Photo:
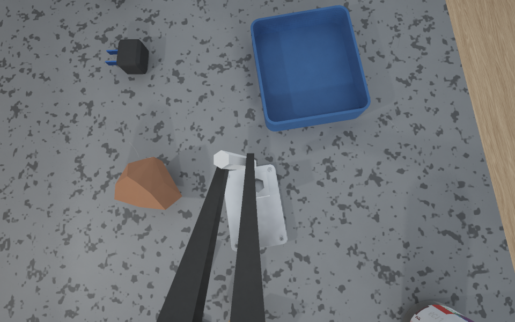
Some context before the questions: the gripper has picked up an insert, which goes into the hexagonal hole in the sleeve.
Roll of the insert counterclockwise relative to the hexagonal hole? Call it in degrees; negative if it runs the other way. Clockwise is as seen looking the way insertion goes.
-9
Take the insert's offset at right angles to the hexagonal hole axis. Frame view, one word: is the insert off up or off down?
up
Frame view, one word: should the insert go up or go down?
down
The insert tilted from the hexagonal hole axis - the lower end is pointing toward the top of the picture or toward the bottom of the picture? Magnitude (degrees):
6 degrees up
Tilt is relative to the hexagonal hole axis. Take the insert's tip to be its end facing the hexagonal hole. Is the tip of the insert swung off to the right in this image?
Yes.
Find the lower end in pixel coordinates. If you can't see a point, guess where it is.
(250, 164)
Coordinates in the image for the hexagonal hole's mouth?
(257, 185)
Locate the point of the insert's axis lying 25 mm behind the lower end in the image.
(241, 162)
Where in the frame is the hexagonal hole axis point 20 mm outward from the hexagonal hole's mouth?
(256, 183)
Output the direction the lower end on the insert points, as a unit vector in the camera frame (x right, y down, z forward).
[0.25, 0.06, 0.97]
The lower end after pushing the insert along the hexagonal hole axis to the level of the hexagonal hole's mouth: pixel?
(251, 165)
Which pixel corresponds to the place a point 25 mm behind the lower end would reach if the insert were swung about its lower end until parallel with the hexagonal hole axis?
(248, 158)
